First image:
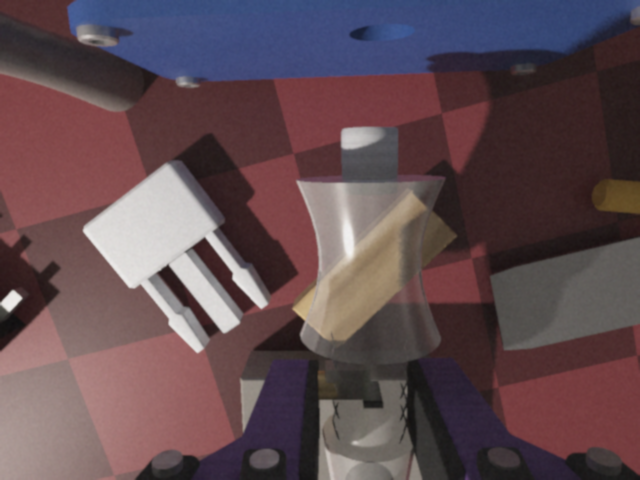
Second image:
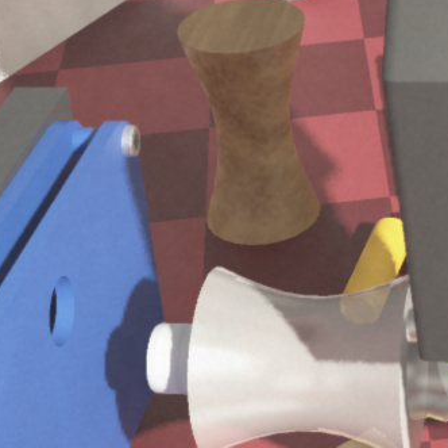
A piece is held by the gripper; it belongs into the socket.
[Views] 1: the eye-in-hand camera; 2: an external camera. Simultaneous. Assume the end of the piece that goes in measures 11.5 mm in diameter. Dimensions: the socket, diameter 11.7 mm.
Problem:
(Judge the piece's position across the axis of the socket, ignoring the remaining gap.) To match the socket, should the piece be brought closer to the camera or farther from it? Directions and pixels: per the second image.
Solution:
Closer

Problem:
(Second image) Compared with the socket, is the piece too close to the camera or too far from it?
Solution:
Too far

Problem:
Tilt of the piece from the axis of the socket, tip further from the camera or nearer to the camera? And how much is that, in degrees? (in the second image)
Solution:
1° further

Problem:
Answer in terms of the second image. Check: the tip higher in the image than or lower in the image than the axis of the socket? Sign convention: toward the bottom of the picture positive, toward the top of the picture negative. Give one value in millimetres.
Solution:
7.3

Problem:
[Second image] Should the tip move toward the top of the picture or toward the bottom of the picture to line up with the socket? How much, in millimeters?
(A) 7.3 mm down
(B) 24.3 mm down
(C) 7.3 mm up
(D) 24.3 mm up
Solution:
C
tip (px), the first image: (369, 128)
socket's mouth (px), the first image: (381, 33)
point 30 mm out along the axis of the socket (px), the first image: (382, 199)
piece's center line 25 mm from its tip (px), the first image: (369, 248)
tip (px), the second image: (157, 357)
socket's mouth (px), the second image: (62, 311)
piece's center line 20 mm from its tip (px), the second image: (272, 361)
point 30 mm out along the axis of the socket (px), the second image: (233, 315)
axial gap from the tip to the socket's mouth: 16.2 mm
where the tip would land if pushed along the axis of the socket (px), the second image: (65, 355)
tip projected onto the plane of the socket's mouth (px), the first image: (368, 43)

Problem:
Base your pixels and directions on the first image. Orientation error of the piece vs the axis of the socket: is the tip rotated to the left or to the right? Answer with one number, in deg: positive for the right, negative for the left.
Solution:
1

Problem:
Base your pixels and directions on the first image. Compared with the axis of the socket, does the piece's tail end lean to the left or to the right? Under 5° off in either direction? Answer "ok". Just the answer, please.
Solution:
ok
